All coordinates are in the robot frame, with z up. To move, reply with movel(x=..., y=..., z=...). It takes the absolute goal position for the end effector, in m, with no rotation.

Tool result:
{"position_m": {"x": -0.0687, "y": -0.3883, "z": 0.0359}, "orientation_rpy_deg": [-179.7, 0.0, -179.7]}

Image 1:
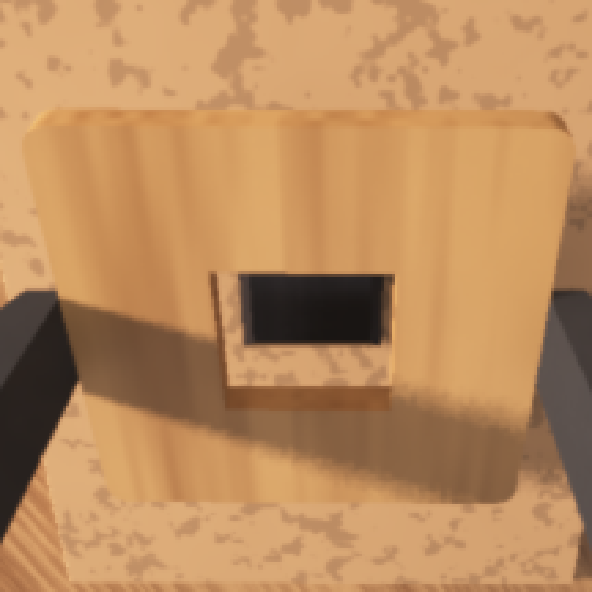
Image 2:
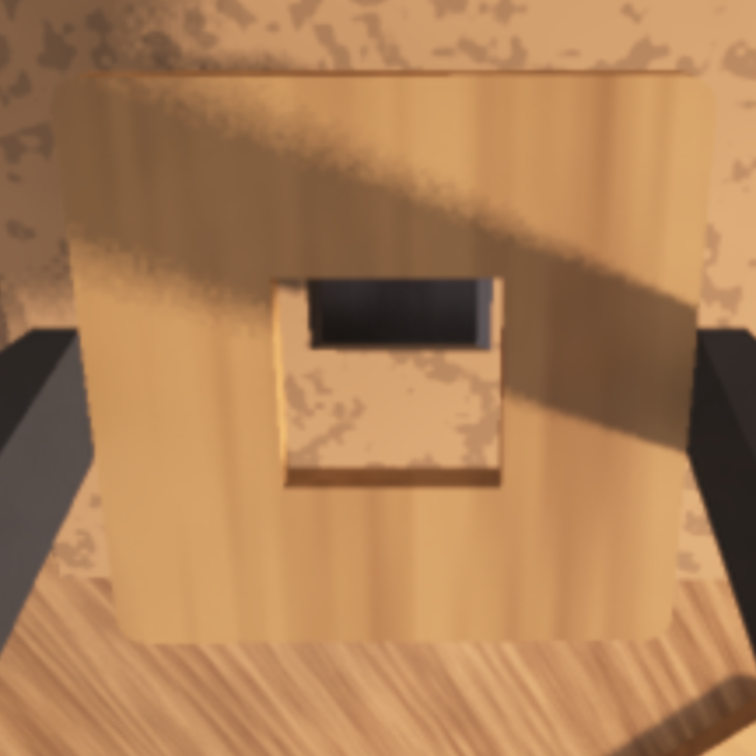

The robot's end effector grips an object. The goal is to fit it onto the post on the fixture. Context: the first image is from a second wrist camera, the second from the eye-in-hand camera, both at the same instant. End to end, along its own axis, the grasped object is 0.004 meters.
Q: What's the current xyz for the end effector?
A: {"x": -0.0687, "y": -0.3883, "z": 0.0359}
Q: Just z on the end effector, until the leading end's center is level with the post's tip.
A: movel(x=-0.0687, y=-0.3883, z=0.0215)
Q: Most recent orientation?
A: [-179.7, 0.0, -179.7]
